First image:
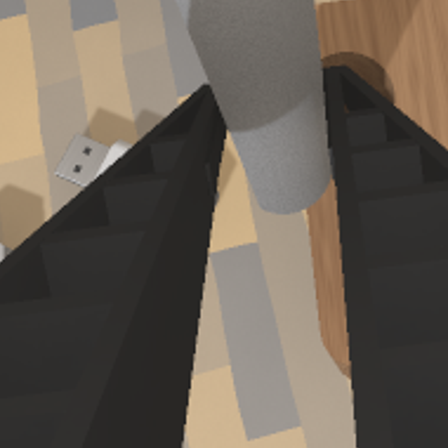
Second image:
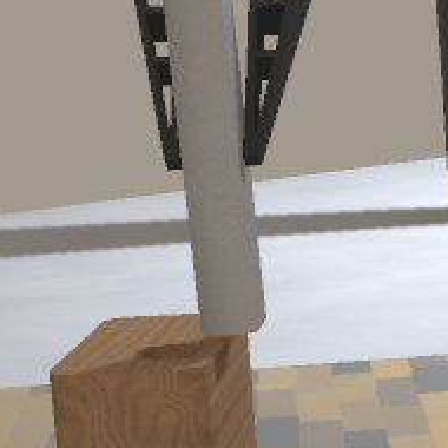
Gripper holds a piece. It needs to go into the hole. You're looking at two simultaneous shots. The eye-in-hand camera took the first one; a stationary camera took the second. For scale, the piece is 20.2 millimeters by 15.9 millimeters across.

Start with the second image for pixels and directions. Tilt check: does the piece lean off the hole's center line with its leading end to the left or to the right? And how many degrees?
Right, 2 deg
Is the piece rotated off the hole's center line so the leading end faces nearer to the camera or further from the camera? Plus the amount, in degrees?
Further, 1 deg
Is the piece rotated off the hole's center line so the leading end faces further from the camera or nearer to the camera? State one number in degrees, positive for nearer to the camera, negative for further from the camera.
-1
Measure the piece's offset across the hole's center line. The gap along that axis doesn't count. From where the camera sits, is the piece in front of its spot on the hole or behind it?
behind
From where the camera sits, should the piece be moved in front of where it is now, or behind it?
in front
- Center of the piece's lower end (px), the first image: (284, 165)
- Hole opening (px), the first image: (346, 96)
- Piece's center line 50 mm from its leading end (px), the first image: (259, 73)
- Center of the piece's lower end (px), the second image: (240, 326)
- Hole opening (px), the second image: (174, 351)
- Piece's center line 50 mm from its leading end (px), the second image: (218, 132)
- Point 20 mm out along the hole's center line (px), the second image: (167, 273)
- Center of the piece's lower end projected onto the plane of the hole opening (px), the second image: (240, 337)
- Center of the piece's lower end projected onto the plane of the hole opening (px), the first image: (285, 169)
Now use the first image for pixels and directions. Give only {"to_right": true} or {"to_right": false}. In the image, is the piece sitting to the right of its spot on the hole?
{"to_right": false}
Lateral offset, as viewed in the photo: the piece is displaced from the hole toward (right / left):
Left
